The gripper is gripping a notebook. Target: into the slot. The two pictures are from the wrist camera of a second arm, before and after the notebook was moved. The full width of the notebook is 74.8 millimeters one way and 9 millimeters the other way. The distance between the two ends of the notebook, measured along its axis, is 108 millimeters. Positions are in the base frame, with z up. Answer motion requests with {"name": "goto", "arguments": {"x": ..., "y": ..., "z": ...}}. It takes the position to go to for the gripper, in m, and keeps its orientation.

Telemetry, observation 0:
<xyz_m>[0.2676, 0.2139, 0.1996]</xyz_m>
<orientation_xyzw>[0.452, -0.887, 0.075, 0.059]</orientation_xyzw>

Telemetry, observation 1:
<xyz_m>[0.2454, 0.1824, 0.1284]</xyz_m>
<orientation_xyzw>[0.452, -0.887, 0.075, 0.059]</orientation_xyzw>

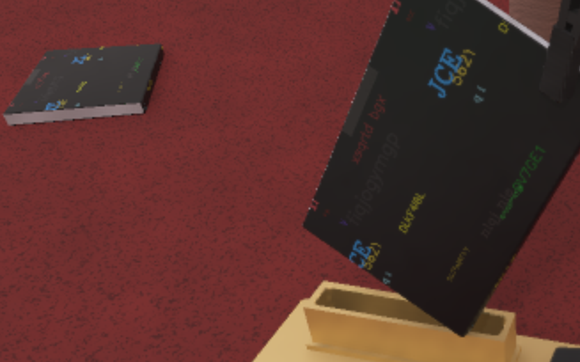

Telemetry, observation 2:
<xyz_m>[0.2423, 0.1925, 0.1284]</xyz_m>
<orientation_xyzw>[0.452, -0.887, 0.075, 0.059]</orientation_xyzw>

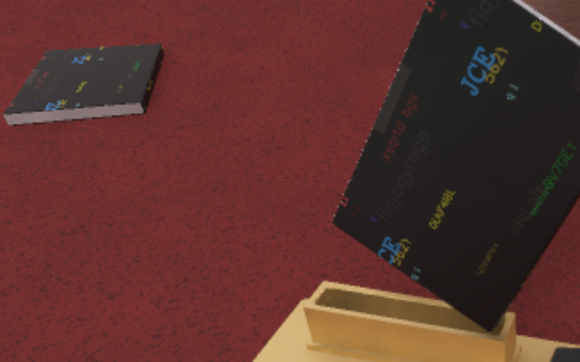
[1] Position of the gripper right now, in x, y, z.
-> [0.2423, 0.1925, 0.1284]

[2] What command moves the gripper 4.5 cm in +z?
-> {"name": "goto", "arguments": {"x": 0.2423, "y": 0.1925, "z": 0.1734}}

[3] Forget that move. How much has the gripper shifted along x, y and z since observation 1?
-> [-0.0031, 0.0101, 0.0000]
